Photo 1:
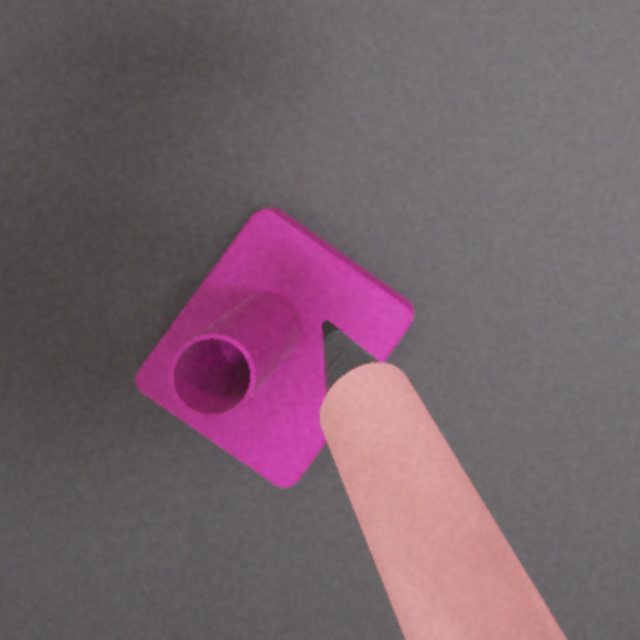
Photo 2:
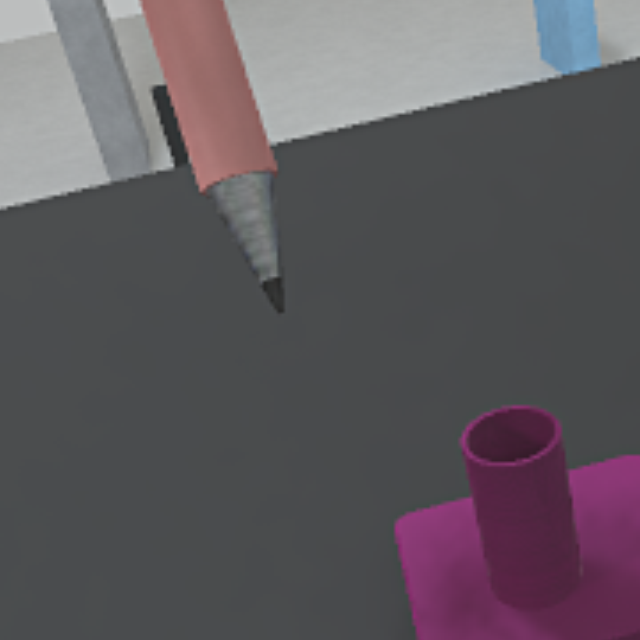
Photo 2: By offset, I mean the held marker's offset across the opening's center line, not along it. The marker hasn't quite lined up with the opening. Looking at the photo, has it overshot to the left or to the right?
It has overshot to the left.

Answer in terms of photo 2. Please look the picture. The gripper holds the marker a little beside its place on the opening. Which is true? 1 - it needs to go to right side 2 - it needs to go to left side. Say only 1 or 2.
1

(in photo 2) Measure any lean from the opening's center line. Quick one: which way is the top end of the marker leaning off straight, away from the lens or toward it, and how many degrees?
Away from the lens, 32.0°

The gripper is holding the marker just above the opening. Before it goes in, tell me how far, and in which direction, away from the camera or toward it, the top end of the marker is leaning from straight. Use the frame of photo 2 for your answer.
32.0 degrees, away from the camera

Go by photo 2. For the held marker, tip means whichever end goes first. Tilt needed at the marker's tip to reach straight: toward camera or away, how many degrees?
Away, 32.0°

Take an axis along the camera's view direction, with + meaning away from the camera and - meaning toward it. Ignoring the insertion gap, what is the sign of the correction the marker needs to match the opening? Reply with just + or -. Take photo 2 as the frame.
-

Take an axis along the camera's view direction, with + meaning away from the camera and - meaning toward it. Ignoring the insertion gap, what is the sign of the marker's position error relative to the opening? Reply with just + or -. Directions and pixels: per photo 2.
+

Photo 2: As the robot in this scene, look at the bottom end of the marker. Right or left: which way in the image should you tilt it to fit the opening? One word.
left

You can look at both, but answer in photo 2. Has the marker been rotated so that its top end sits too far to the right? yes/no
no
